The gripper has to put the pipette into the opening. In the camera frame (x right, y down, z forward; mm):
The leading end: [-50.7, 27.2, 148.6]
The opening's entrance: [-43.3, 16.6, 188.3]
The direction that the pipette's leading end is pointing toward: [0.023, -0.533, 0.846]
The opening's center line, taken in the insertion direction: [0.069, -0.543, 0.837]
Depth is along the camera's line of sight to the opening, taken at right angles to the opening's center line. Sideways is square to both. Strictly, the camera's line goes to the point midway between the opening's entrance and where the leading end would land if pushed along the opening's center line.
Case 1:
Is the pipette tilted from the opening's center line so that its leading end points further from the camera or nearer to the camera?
Further
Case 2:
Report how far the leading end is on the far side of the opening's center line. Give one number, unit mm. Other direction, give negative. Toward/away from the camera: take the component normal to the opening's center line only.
-9.2
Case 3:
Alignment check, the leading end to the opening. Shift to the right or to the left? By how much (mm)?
9.9 mm right
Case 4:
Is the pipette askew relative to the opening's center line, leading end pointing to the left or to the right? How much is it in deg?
2° left
